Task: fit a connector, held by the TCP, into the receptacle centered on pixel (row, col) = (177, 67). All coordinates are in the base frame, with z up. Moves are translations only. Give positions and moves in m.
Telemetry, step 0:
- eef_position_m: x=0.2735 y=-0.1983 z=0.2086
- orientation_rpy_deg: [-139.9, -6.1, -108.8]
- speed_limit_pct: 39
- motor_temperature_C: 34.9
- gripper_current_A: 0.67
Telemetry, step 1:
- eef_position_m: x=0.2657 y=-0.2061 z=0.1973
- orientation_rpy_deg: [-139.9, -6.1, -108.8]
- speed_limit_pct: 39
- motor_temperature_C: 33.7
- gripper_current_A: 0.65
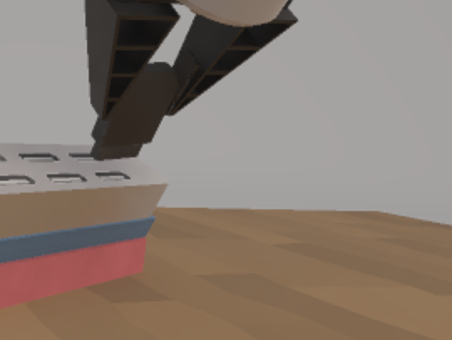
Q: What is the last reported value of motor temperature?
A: 33.7 C
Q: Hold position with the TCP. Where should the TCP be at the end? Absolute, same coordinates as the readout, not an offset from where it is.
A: x=0.2657 y=-0.2061 z=0.1973
